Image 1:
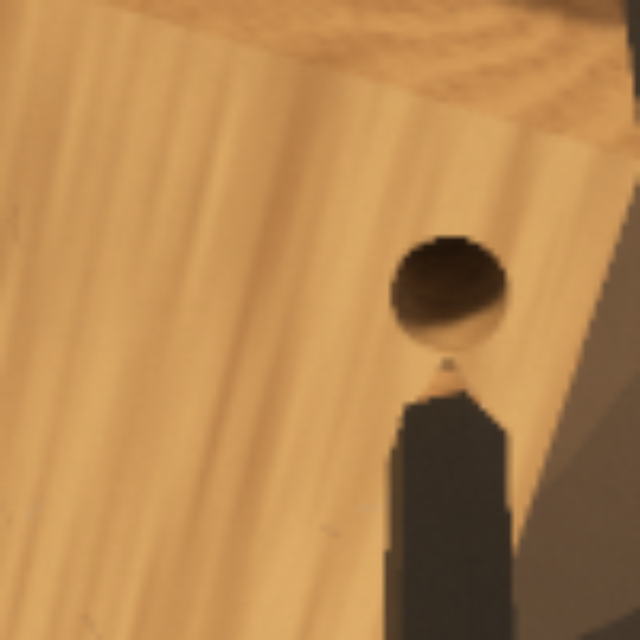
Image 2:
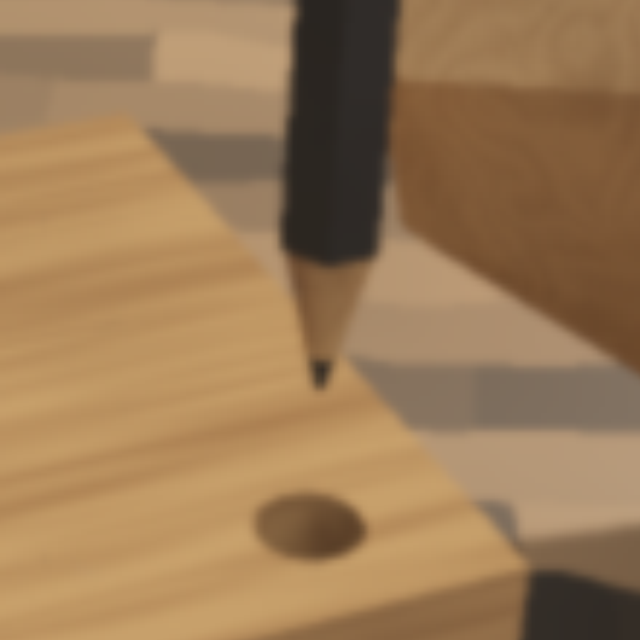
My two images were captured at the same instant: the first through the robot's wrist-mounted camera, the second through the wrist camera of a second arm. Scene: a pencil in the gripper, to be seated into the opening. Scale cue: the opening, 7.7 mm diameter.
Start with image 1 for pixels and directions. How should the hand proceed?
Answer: It's lined up and straight, so slide it straight in.
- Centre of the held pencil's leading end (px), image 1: (448, 365)
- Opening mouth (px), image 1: (449, 294)
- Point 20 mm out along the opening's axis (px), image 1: (449, 431)
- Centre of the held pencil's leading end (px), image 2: (319, 388)
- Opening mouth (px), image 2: (309, 526)
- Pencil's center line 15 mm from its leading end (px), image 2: (334, 186)
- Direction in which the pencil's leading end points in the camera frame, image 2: [-0.03, 0.84, 0.53]
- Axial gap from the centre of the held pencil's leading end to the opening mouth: 11 mm
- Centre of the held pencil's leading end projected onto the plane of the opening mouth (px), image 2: (309, 524)
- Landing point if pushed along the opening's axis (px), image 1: (448, 293)
